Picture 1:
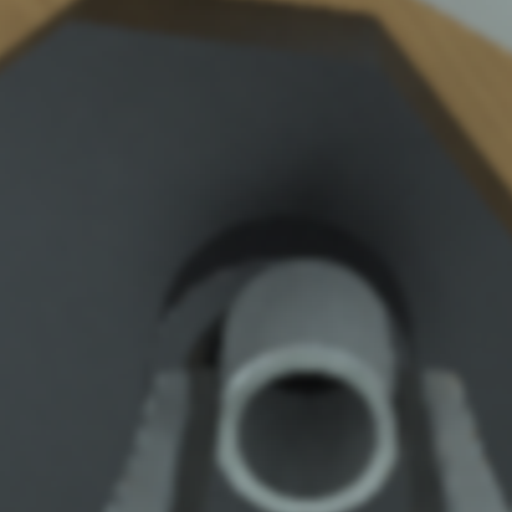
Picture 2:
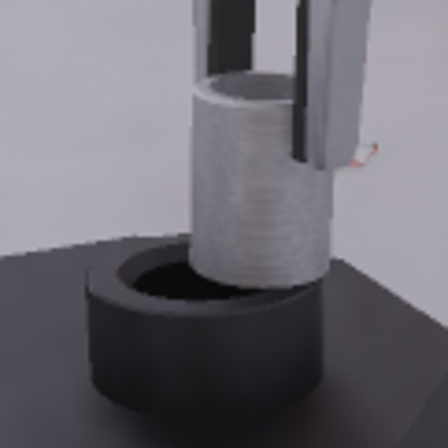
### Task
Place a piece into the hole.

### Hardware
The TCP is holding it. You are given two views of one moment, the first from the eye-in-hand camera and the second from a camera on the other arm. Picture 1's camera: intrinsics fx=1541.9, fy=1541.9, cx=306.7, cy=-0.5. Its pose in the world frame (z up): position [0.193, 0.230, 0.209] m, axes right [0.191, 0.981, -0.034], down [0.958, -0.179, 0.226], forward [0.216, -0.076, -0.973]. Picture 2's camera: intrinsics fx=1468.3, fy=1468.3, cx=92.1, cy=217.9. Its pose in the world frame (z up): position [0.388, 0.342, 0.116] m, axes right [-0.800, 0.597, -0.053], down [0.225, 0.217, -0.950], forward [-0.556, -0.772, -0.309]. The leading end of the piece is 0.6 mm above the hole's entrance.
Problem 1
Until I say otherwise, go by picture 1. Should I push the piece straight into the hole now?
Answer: Not yet. Swing the piece's back end 2° away from the camera, pivoting on its leading end. Shift the piece 2 mm left and 7 mm away from the camera. Then slide it straight in.
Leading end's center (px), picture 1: (307, 337)
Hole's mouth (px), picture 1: (280, 388)
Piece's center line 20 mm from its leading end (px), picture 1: (307, 420)
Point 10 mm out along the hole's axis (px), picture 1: (275, 433)
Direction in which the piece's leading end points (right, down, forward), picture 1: [0.00, -0.19, 0.98]
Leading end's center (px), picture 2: (259, 262)
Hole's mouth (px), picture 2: (203, 269)
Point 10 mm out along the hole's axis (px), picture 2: (200, 195)
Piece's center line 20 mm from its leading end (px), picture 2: (264, 111)
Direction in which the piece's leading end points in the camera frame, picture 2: [0.01, 0.95, 0.32]
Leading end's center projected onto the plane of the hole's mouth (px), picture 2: (259, 266)
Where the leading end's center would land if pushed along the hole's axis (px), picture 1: (307, 335)
